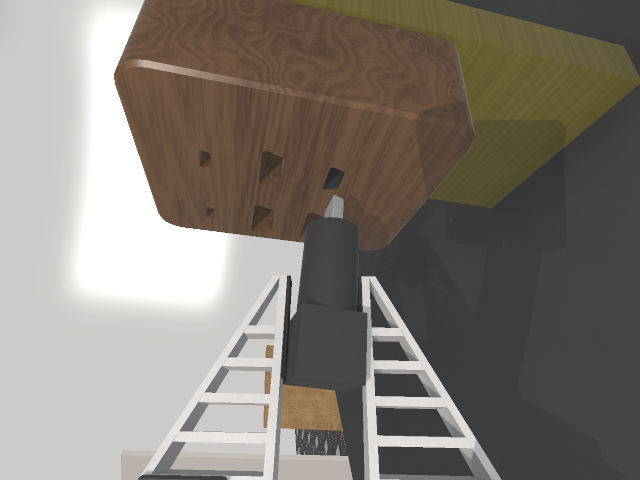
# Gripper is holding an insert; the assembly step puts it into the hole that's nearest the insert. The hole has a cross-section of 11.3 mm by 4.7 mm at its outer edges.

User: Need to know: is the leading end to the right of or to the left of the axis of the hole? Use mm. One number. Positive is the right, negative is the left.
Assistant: 0
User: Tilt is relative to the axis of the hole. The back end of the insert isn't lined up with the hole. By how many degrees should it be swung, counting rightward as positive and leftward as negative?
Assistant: +3°
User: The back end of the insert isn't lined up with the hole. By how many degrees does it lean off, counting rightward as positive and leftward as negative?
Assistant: -3°
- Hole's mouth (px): (333, 179)
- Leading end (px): (334, 204)
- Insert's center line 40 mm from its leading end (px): (324, 345)
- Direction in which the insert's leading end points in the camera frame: [0.08, -0.88, 0.46]
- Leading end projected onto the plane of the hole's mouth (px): (335, 179)
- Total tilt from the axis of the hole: 3 degrees
